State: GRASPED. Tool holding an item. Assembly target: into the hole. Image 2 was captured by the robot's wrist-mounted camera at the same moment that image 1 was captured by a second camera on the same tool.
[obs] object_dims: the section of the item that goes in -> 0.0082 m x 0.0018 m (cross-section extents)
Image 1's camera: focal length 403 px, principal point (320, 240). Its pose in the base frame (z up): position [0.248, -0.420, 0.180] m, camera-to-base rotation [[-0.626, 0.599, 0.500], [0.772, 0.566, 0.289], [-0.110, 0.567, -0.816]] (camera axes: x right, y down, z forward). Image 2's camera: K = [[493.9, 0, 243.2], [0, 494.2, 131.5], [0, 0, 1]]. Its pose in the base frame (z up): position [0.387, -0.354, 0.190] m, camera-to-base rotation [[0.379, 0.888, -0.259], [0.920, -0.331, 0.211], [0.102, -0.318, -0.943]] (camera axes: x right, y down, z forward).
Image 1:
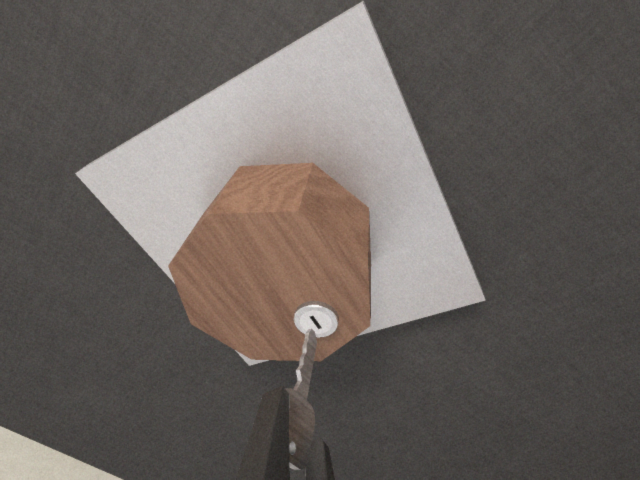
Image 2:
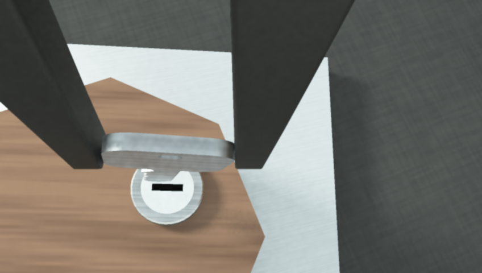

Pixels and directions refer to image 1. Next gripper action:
Tilt the item's tail end 10° towards the camera, pivoting on its leading end. Move the item 1.2 mm right and 2.9 mm away from the camera. Then slide it straight in.
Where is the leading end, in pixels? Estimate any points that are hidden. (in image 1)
(311, 330)
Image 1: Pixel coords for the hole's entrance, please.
(315, 322)
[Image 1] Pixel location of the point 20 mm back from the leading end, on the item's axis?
(302, 375)
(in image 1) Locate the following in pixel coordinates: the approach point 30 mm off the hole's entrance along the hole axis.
(306, 381)
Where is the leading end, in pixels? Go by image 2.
(154, 178)
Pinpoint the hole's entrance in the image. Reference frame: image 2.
(167, 187)
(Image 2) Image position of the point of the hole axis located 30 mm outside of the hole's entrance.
(161, 157)
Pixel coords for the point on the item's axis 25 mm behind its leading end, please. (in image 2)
(161, 165)
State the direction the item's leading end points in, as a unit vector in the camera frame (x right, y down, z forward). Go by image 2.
[-0.23, 0.19, 0.95]
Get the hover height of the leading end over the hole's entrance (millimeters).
7.6
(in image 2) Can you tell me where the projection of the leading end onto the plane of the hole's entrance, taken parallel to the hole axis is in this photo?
(156, 184)
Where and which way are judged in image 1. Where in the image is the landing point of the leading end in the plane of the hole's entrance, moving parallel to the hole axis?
(313, 317)
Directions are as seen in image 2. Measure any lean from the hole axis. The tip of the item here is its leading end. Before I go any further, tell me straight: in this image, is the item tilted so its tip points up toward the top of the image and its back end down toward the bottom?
Yes
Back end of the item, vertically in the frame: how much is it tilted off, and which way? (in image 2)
7°, down
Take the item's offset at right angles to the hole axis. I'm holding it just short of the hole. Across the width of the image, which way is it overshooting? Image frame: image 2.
To the left.
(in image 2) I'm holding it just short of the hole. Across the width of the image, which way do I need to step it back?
To the right.
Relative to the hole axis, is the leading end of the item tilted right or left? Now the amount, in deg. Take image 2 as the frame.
8° left
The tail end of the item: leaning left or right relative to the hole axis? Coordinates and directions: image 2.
right
